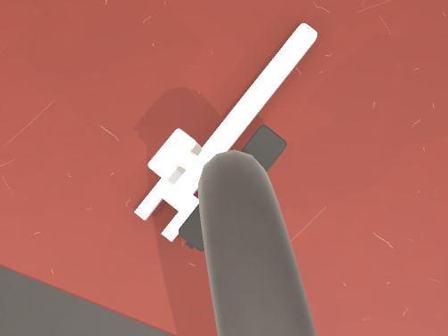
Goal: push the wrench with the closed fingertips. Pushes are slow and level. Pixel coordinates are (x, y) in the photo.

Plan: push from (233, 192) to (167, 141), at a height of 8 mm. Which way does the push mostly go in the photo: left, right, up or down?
left

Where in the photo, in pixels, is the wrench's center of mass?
(225, 135)

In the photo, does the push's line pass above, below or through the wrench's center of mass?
Below it

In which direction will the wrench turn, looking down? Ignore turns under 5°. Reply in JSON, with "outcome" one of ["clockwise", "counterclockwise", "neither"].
{"outcome": "clockwise"}
